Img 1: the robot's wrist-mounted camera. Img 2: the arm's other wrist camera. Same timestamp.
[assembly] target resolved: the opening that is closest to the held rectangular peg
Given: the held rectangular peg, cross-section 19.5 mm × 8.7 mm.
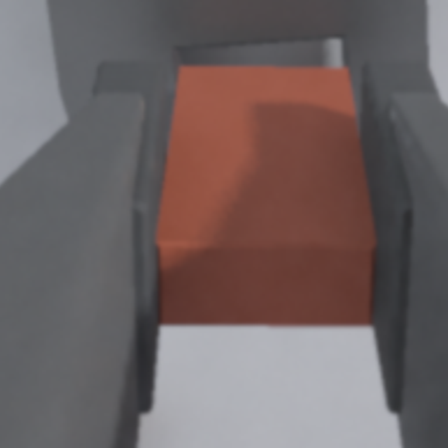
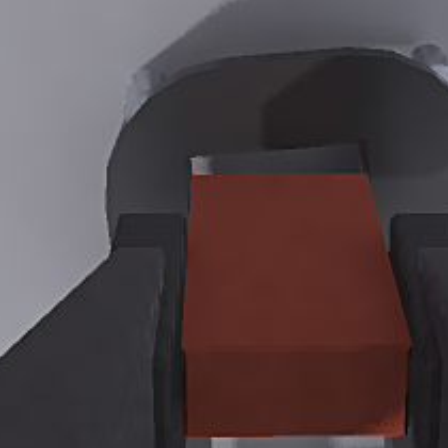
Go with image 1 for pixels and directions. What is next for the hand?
Turn the held rectangular peg 5 degrees anticlockwise, as seen from its back end. Then push it straight in.
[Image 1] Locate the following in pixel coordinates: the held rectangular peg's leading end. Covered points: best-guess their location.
(263,100)
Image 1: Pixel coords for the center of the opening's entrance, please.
(262,81)
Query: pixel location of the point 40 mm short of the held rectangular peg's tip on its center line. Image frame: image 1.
(265,257)
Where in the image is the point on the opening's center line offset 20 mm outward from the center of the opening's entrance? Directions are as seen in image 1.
(262,145)
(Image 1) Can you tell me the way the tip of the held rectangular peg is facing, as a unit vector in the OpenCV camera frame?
[0.02, -0.41, 0.91]
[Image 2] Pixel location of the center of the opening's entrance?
(278,189)
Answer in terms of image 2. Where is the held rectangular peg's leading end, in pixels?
(278,209)
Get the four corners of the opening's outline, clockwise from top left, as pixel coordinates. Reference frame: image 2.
(189,159), (360,145), (364,218), (197,232)
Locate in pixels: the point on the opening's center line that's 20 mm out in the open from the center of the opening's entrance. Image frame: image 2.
(284,252)
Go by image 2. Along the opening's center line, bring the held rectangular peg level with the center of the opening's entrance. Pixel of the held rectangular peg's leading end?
(277,190)
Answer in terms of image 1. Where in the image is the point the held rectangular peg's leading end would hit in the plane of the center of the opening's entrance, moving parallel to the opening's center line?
(263,80)
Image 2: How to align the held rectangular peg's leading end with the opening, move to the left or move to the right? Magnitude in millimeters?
0 mm
